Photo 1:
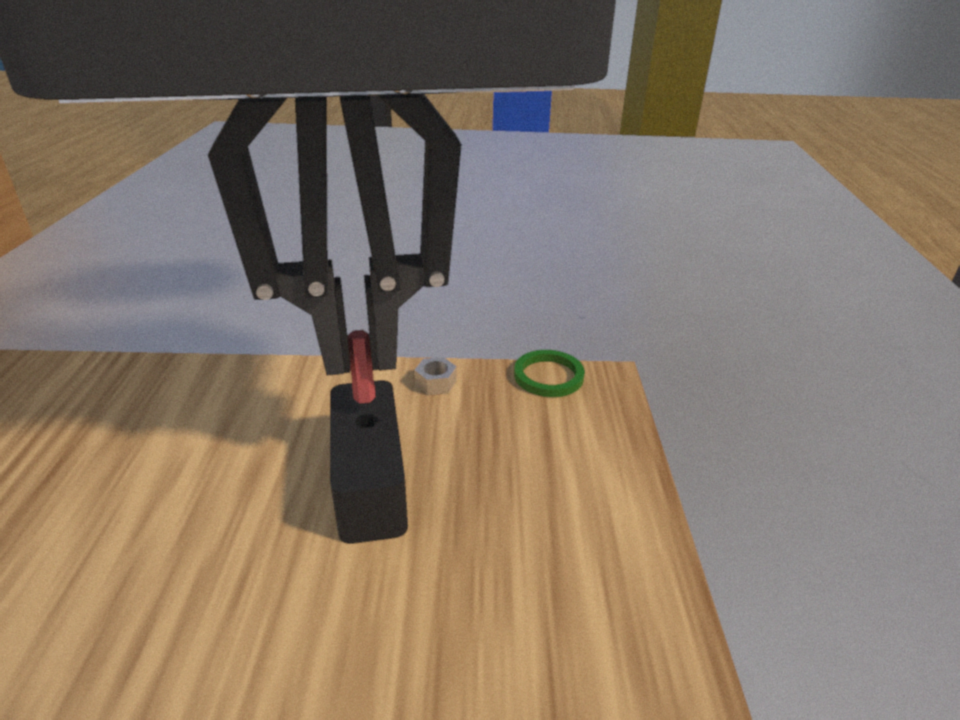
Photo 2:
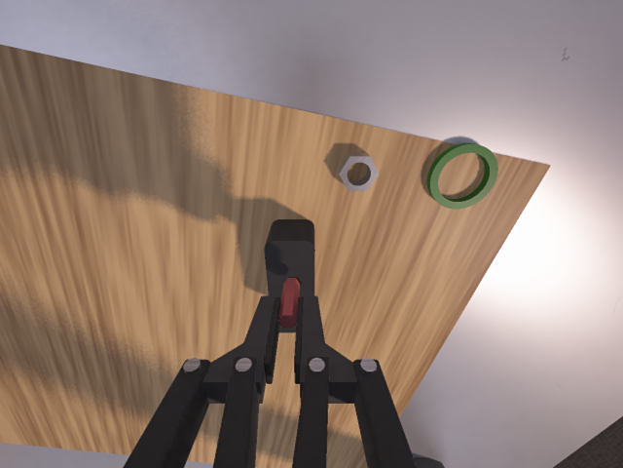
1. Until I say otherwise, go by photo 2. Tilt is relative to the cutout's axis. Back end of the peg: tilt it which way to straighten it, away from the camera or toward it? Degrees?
Away from the camera, 4°

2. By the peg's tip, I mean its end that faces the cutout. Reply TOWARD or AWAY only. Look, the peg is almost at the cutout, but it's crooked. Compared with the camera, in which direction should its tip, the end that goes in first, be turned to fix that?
TOWARD

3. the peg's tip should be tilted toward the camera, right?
yes

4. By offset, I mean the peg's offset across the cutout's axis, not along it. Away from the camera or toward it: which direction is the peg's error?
Toward the camera.

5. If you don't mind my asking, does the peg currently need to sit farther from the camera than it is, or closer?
farther

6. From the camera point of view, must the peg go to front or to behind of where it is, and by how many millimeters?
To behind, 4.8 mm
